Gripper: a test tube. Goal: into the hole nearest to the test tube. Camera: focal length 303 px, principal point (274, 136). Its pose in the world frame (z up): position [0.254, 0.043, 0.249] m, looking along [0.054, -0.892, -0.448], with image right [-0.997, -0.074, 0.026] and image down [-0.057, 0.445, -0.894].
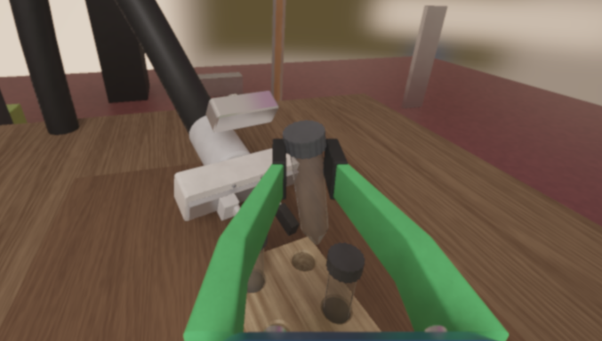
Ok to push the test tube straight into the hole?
No. Tilt the test tube's top 9 deg to the right and 8 deg further from the camera, pivoting on its tip. Move the test tube 8 mm to the left and 20 mm further from the camera. Then guide it straight in.
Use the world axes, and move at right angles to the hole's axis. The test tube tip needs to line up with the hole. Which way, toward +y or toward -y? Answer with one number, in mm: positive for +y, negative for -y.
-21
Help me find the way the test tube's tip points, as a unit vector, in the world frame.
[-0.17, -0.12, -0.98]
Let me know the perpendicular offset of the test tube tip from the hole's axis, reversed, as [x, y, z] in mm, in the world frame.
[5.9, -20.8, 0.0]
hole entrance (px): (303, 260)
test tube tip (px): (316, 241)
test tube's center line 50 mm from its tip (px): (310, 188)
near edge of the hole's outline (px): (302, 269)
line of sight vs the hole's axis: 42 deg
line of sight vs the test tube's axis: 38 deg
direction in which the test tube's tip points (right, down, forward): [0.15, 0.83, 0.53]
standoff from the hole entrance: 42 mm
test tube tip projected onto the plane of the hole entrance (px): (311, 282)
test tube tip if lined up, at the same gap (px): (307, 220)
